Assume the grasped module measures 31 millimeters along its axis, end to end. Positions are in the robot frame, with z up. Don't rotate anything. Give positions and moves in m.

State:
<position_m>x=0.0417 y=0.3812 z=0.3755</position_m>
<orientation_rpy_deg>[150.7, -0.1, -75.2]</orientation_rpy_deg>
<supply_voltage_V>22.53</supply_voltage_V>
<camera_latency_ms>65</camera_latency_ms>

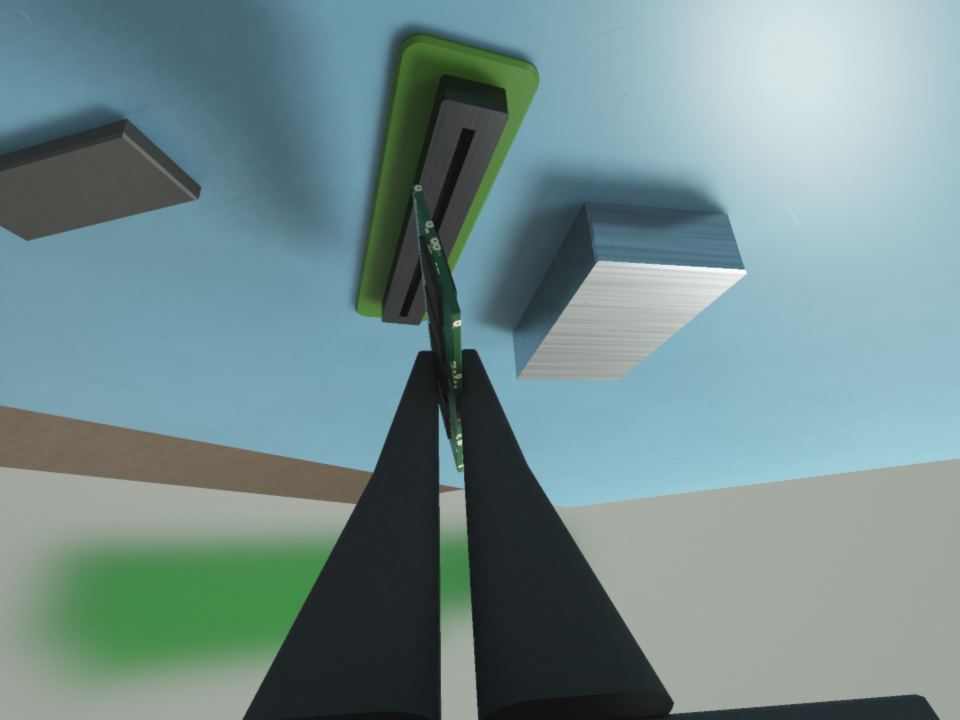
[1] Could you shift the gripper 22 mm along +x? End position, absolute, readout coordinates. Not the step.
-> x=0.0637 y=0.3812 z=0.3755
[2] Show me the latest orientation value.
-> [150.7, -0.1, -75.2]
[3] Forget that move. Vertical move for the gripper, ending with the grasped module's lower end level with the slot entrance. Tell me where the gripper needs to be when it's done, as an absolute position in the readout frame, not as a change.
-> x=0.0417 y=0.3812 z=0.3559
